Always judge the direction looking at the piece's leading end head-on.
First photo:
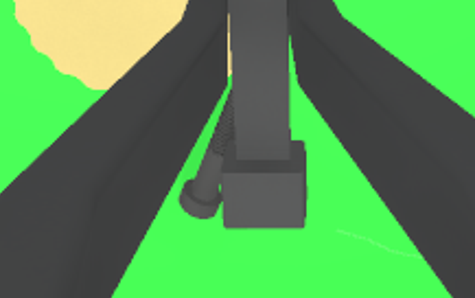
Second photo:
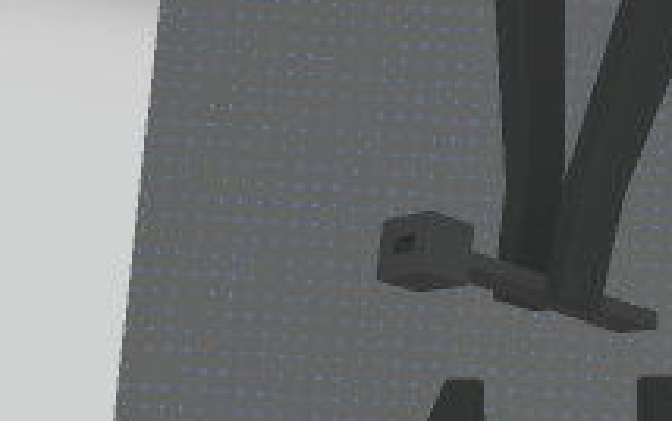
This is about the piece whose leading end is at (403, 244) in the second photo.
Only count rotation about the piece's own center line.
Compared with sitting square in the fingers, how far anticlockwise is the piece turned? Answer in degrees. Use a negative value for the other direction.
6
